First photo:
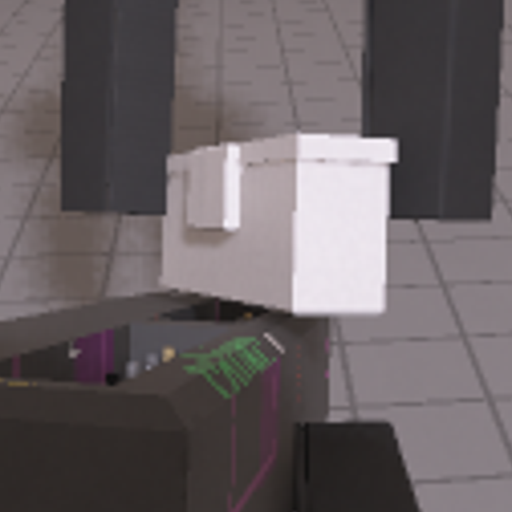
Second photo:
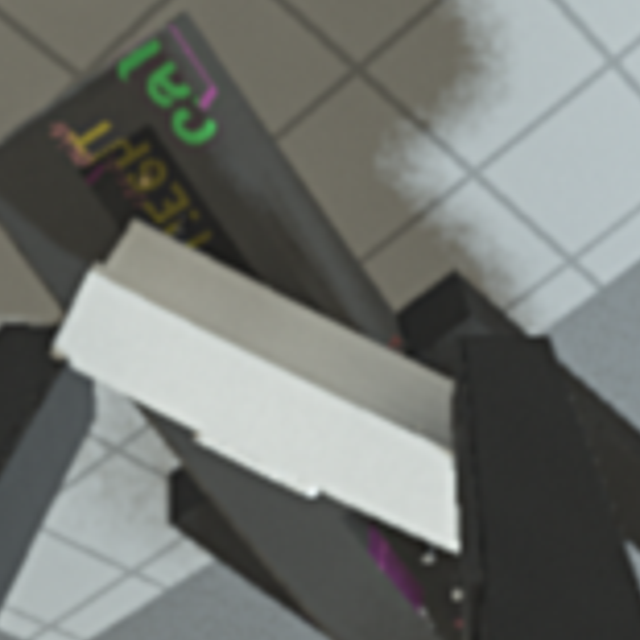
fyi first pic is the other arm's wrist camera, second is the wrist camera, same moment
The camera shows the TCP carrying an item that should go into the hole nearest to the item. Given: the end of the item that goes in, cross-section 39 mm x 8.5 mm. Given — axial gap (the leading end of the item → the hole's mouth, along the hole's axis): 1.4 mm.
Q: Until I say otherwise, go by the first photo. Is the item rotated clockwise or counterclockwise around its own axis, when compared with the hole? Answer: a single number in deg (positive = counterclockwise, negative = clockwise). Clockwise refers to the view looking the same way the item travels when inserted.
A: +28

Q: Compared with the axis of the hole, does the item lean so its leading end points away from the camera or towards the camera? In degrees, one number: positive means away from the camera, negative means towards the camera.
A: 0

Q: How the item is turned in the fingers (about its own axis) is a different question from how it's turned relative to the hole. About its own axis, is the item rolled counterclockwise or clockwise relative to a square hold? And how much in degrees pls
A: Clockwise, 28 degrees

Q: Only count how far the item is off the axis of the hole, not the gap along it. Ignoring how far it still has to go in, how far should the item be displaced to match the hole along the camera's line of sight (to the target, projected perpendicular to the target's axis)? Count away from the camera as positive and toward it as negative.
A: +7 mm
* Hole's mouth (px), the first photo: [229, 308]
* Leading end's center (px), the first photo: [256, 300]
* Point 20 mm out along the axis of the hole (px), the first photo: [235, 119]
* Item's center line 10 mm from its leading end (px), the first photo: [259, 199]
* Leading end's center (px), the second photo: [297, 347]
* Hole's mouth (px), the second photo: [230, 310]
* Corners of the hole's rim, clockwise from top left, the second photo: [77, 170], [149, 122], [378, 438], [307, 476]
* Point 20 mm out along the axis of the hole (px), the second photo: [196, 406]
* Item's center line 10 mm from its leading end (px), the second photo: [287, 395]
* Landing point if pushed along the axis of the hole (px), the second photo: [298, 341]
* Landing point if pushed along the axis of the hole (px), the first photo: [256, 313]

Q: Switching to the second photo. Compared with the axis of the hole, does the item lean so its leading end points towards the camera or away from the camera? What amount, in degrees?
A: 0 degrees
